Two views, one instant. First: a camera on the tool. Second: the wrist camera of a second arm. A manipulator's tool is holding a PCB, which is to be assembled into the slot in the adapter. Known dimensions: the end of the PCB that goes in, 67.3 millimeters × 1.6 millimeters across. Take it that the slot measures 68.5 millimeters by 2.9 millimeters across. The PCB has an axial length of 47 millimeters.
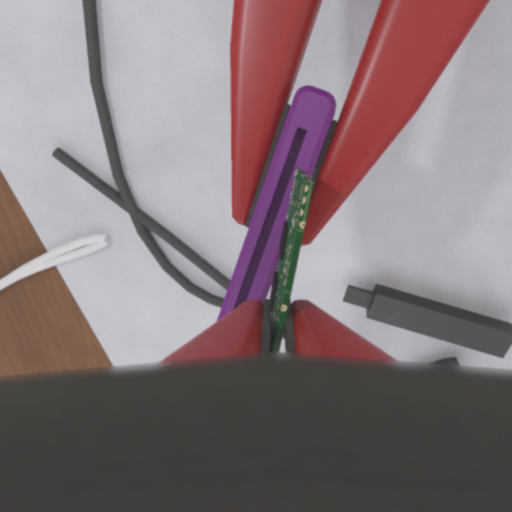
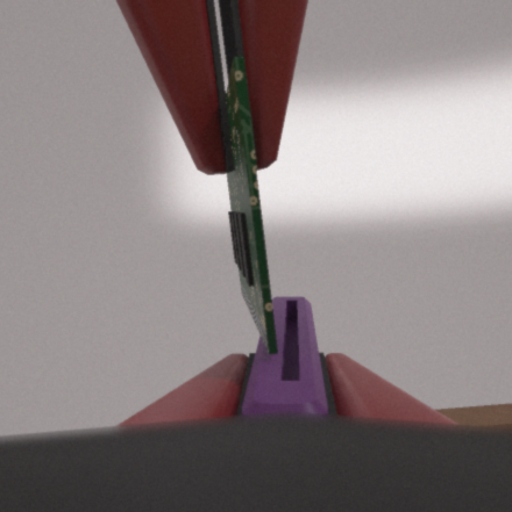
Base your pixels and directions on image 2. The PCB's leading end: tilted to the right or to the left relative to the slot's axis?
right
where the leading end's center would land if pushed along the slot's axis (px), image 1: (276, 282)
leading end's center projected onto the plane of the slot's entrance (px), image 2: (255, 319)
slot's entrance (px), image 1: (261, 244)
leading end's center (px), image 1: (276, 283)
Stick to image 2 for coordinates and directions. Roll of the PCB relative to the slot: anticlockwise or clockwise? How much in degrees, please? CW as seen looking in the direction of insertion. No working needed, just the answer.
anticlockwise, 9 degrees
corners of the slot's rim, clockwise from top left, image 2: (286, 299), (297, 299), (299, 380), (280, 380)
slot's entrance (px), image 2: (291, 328)
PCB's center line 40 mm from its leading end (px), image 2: (232, 131)
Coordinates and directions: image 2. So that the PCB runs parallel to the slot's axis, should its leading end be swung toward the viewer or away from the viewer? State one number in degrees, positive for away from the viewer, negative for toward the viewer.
0
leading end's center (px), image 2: (255, 316)
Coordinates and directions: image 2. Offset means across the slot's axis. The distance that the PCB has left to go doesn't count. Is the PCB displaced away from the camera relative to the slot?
Yes
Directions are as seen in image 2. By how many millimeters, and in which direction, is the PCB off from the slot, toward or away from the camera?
9.5 mm away from the camera
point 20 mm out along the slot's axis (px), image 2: (291, 233)
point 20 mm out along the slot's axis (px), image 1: (251, 257)
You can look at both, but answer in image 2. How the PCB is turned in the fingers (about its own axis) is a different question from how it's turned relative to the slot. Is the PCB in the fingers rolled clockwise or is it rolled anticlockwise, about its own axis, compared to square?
clockwise
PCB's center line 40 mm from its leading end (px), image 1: (277, 333)
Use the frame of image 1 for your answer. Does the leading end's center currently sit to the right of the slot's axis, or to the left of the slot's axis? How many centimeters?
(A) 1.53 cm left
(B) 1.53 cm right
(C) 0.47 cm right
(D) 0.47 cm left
C
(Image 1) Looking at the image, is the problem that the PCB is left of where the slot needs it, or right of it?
It's right of it.
